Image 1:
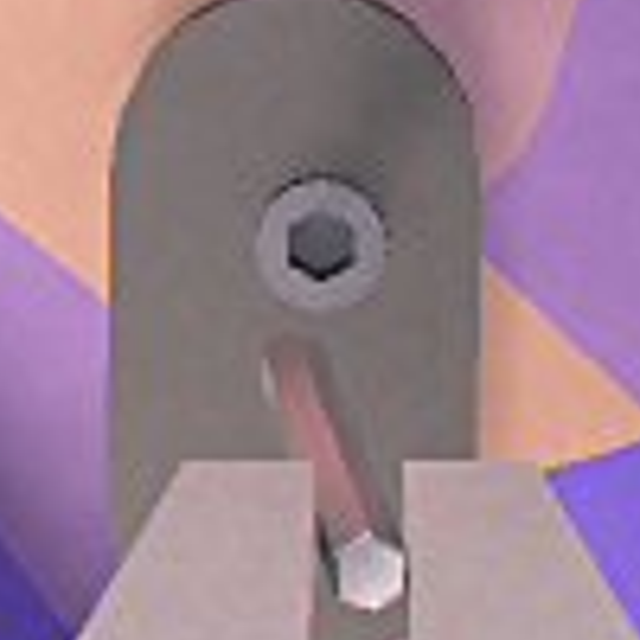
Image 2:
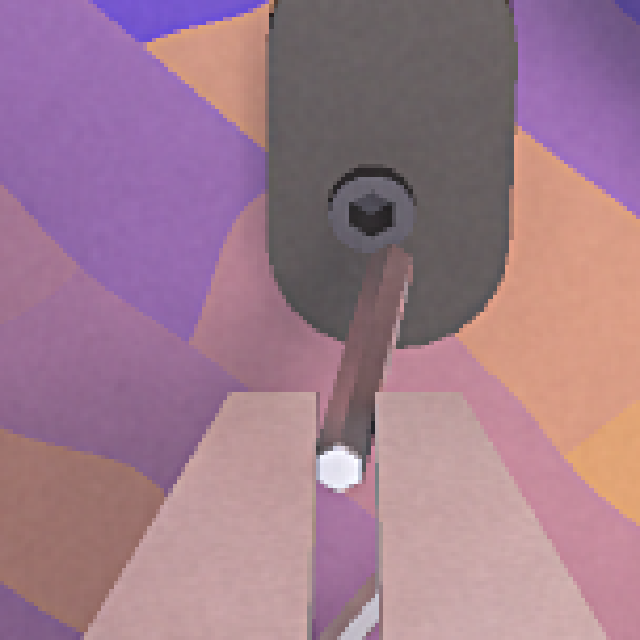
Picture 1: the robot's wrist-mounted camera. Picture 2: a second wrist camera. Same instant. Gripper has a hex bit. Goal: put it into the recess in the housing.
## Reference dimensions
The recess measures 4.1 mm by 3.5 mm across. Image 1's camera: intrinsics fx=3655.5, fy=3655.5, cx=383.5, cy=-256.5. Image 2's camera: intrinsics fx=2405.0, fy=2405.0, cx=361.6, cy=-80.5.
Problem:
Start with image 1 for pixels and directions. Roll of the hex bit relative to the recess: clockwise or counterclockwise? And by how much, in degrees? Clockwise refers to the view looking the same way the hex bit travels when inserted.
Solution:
Counterclockwise, 1°

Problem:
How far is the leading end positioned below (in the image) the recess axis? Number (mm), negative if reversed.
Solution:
3.6

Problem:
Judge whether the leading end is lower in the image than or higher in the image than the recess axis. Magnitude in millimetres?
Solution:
Lower, 3.6 mm

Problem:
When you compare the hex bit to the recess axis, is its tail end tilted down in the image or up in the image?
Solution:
Down

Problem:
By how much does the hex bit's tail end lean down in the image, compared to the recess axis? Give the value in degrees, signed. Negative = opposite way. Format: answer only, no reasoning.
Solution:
5
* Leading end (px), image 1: (290, 361)
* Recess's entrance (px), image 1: (320, 245)
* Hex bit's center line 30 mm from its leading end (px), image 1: (362, 552)
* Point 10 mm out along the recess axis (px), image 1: (318, 273)
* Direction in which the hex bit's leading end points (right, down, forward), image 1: [-0.12, -0.10, 0.99]
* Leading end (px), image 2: (391, 264)
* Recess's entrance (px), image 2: (372, 214)
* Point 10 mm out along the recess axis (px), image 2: (373, 273)
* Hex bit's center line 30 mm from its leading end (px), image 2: (343, 449)
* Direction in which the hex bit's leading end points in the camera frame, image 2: [0.11, -0.25, 0.96]
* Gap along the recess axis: 15.2 mm
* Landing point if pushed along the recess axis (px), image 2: (388, 174)
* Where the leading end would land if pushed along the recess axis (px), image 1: (296, 312)

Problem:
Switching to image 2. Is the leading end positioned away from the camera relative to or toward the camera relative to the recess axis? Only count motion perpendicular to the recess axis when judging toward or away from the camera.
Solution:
Toward
